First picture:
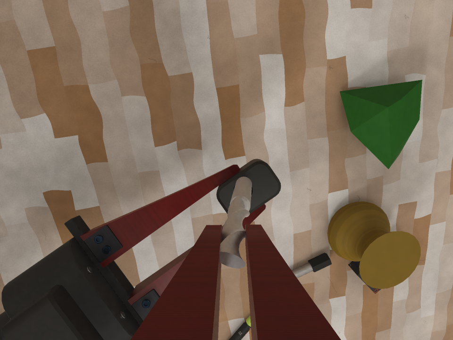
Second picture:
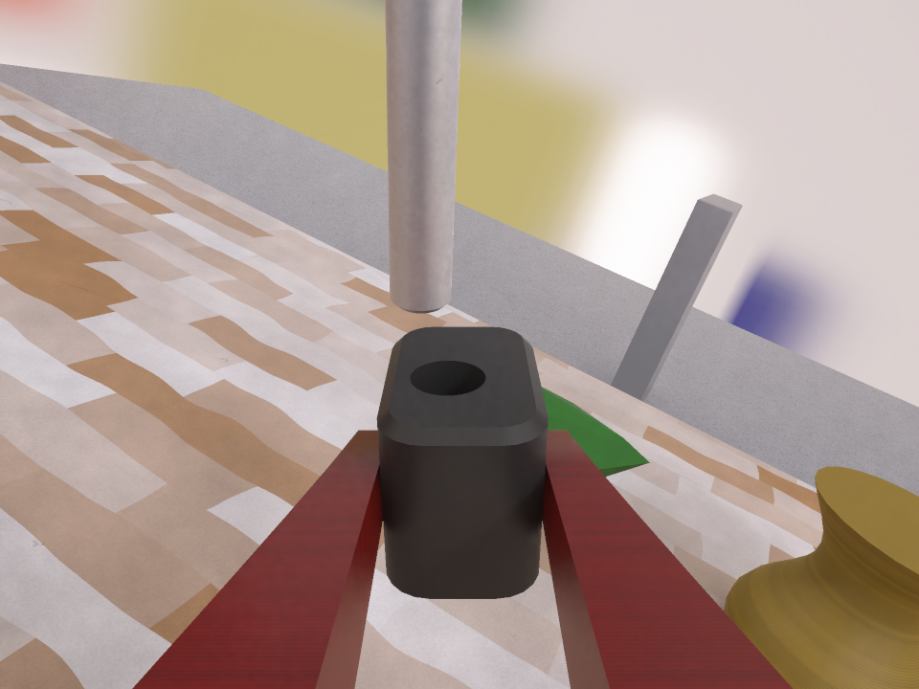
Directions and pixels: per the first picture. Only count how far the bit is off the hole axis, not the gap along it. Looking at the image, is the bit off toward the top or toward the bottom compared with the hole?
It's off toward the top of the image.
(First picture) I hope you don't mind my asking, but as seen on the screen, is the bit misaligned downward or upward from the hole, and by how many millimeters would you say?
Upward, 5.2 mm
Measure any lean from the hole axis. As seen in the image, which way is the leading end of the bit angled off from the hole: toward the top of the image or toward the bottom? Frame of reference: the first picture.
top
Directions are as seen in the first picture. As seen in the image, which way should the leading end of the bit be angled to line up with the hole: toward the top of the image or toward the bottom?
bottom
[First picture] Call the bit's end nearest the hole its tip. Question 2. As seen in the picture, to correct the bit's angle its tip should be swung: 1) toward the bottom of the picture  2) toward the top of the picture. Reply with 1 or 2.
1
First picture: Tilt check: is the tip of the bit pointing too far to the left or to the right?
right
